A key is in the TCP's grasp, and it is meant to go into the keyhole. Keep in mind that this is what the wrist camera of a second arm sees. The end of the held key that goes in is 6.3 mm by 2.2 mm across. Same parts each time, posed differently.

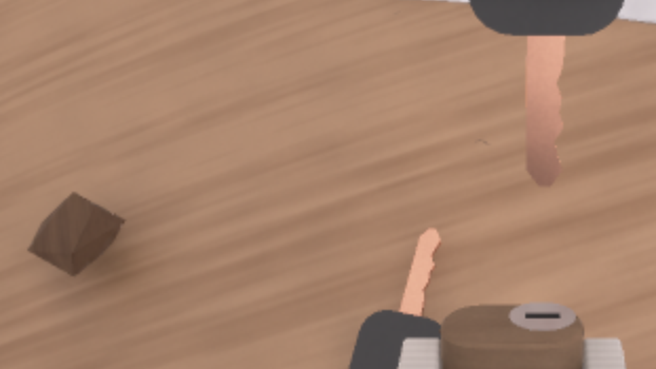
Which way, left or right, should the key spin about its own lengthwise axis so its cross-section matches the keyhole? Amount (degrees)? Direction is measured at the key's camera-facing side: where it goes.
0°
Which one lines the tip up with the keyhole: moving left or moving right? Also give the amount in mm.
0.0 mm
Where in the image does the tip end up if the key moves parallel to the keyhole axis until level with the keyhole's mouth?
(542, 316)
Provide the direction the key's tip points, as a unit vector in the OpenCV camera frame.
[0.00, 0.92, 0.40]

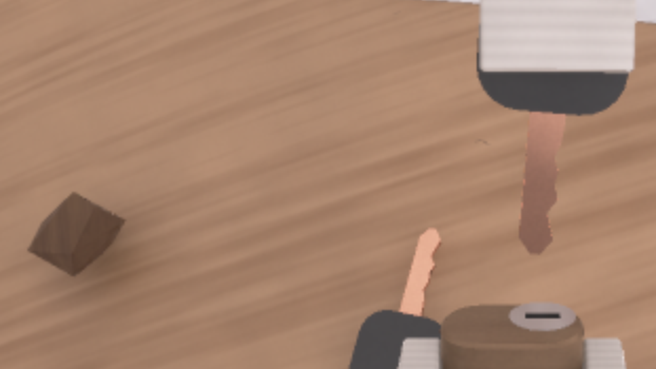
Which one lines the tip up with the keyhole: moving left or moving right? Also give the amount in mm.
right, 1.6 mm
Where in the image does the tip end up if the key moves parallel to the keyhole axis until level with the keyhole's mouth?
(534, 309)
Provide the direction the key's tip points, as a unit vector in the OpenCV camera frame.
[-0.08, 0.92, 0.40]

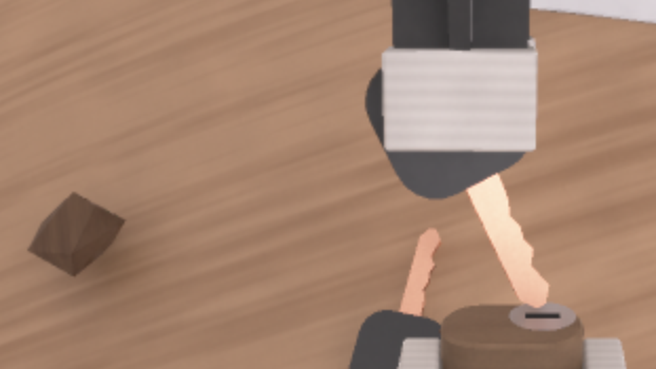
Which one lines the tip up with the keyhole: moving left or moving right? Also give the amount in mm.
right, 0.6 mm
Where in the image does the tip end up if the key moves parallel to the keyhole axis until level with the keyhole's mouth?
(539, 309)
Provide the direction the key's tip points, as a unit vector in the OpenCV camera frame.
[0.41, 0.84, 0.35]

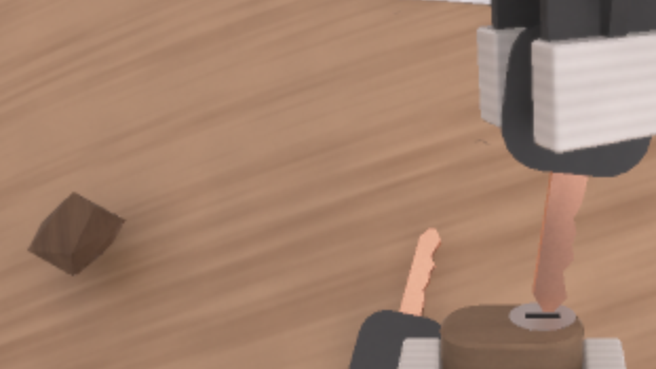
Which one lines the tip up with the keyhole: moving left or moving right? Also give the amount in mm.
left, 0.9 mm
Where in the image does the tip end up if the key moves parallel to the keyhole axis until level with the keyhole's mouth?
(547, 317)
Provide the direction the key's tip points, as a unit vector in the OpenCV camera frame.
[-0.13, 0.91, 0.39]
